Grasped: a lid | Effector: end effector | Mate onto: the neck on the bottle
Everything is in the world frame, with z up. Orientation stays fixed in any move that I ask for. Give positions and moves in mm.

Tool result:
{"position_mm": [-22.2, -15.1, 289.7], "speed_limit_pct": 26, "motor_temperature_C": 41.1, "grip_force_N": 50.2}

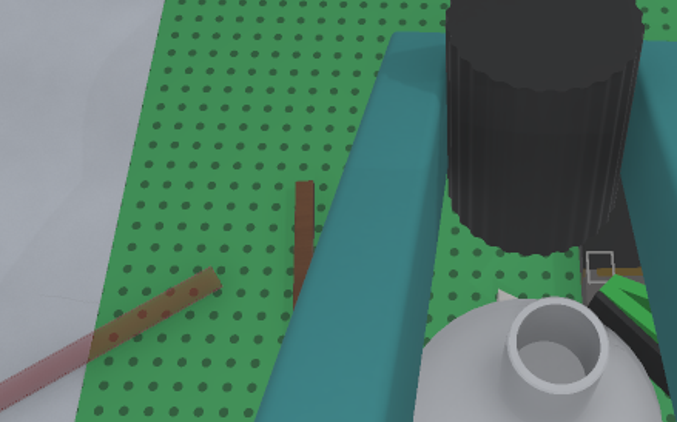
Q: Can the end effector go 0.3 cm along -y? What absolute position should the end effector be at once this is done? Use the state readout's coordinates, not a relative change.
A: [-22.2, -18.1, 289.7]
